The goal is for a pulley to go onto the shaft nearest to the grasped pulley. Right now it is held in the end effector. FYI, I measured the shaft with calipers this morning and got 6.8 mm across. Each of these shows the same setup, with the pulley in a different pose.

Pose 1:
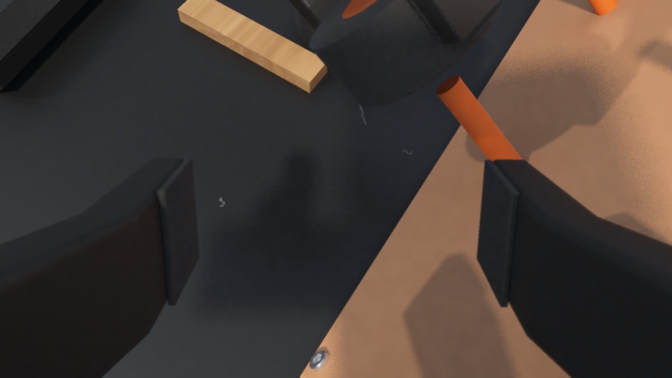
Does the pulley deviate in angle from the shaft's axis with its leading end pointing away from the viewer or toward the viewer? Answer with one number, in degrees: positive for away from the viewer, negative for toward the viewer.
0.0

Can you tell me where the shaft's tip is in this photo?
[447, 84]

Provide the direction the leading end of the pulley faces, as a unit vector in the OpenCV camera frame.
[0.64, 0.67, 0.38]

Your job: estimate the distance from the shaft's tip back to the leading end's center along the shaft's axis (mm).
9.9

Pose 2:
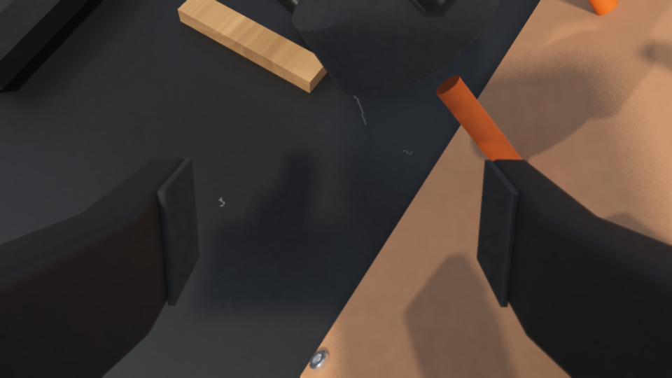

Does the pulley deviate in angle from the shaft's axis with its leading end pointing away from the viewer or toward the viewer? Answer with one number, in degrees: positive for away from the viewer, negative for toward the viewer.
+8.2

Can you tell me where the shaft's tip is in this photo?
[447, 84]

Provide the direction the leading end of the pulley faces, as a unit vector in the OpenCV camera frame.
[0.54, 0.66, 0.52]

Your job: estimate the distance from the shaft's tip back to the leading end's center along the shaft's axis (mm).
15.5

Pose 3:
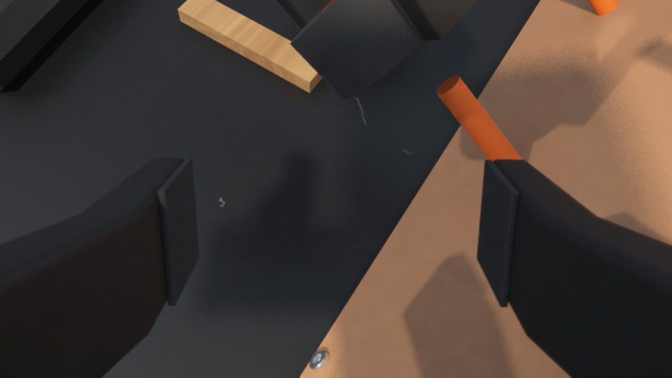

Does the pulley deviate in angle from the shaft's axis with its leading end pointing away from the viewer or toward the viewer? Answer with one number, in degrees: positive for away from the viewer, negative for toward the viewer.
-7.4

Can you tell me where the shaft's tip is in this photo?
[447, 84]

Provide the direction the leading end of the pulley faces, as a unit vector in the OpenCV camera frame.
[0.69, 0.68, 0.24]

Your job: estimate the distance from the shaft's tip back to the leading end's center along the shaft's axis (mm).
14.5

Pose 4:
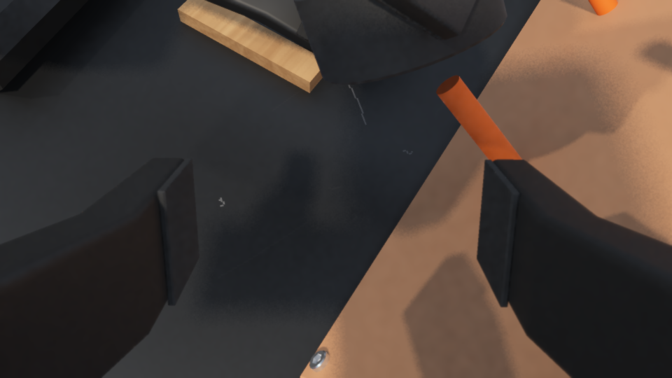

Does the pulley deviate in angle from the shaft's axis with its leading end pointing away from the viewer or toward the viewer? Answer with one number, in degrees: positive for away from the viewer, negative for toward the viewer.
-3.4

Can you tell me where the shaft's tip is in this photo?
[447, 84]

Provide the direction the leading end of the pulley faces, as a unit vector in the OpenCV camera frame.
[0.34, 0.86, 0.38]

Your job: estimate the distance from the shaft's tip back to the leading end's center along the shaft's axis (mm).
15.1

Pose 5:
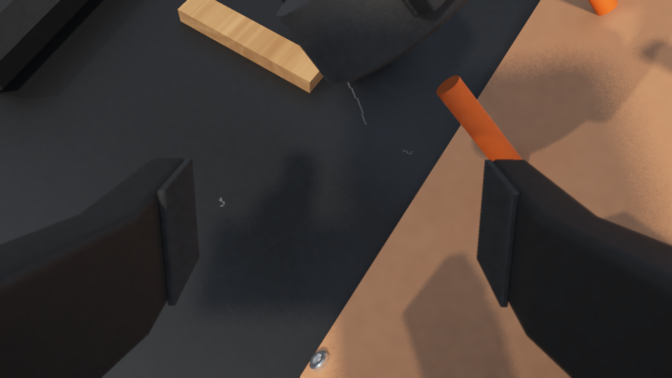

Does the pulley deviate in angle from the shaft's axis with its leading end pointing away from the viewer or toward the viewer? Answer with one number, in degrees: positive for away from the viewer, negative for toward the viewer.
-1.1

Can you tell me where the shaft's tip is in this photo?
[447, 84]

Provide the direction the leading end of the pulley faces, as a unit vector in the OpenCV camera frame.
[0.59, 0.71, 0.37]

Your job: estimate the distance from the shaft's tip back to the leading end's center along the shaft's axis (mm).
20.1

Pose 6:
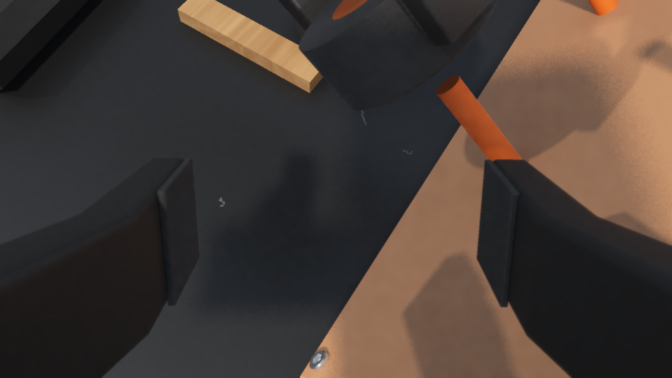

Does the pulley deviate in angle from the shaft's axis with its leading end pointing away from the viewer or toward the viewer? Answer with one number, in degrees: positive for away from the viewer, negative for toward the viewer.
0.0

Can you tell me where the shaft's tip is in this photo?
[447, 84]

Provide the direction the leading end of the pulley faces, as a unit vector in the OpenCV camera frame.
[0.64, 0.67, 0.38]

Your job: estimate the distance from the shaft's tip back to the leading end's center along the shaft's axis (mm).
11.8

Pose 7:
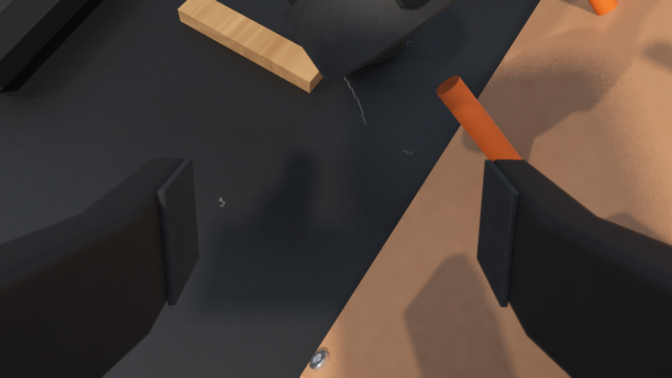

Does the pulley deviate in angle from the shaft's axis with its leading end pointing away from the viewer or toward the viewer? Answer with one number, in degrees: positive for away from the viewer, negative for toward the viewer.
-9.3

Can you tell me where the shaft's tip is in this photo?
[447, 84]

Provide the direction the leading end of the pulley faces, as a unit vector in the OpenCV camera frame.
[0.57, 0.78, 0.25]

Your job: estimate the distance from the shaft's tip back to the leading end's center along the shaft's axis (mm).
17.6

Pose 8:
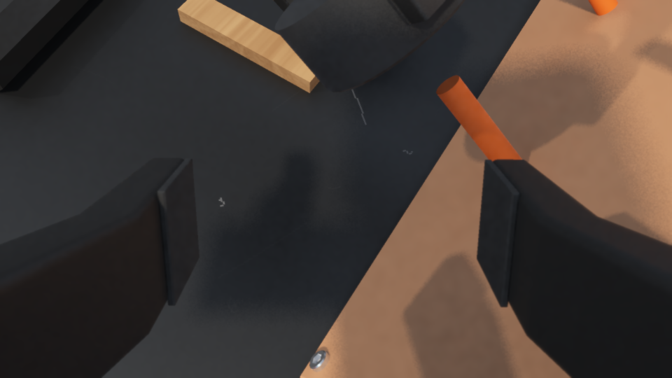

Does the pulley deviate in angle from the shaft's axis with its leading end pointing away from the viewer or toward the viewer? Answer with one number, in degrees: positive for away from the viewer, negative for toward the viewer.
-0.1

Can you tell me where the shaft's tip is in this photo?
[447, 84]

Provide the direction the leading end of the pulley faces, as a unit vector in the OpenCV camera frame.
[0.63, 0.68, 0.38]

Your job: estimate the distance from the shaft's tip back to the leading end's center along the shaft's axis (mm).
18.9
